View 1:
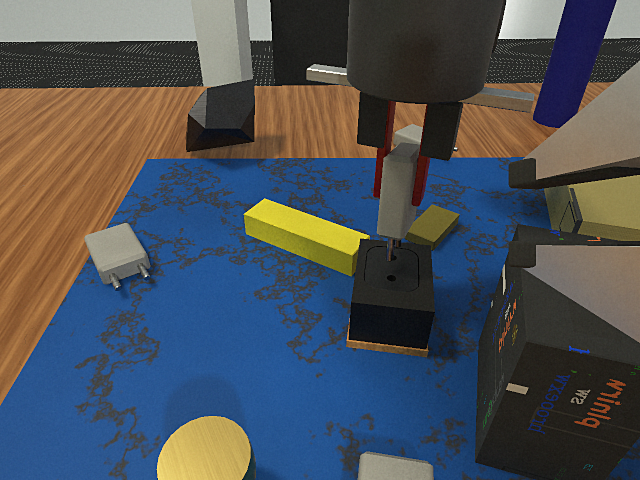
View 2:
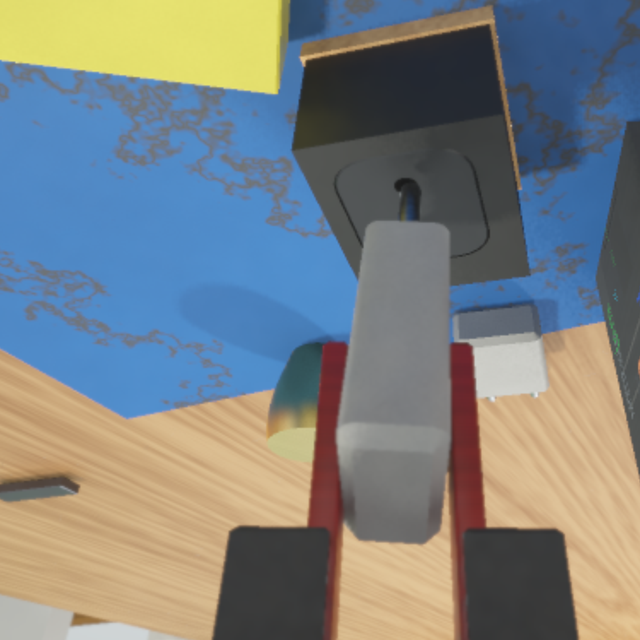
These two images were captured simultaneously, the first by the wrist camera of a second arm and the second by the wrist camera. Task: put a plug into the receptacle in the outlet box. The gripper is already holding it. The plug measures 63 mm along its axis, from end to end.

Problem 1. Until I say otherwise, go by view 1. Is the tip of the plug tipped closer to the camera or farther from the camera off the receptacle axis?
Closer
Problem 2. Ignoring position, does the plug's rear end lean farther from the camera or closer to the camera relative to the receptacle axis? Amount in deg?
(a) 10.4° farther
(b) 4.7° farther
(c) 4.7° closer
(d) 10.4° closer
a
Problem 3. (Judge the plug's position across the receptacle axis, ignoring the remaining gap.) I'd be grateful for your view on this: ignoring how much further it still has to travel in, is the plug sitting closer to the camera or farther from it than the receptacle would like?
farther
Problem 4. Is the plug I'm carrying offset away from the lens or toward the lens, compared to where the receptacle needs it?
It's offset away from the lens.
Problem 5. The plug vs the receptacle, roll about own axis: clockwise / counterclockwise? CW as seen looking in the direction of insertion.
Clockwise
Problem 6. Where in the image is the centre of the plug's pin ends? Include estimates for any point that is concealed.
(393, 252)
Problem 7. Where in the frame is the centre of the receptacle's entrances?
(391, 267)
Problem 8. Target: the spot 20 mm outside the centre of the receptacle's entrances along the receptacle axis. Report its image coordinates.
(395, 241)
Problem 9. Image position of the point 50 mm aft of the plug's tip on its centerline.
(402, 173)
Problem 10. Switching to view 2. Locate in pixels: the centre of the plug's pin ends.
(410, 222)
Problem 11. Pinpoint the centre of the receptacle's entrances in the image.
(415, 212)
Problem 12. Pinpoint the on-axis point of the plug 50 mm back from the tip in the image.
(397, 421)
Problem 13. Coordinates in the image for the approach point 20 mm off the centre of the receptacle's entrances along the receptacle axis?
(415, 283)
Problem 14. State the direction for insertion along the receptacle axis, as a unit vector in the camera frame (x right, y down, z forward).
[0.00, -0.75, 0.66]
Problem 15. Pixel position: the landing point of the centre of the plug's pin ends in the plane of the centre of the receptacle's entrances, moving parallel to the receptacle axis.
(410, 198)
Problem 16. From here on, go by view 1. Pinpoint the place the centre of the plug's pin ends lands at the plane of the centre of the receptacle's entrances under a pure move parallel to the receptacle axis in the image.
(392, 262)
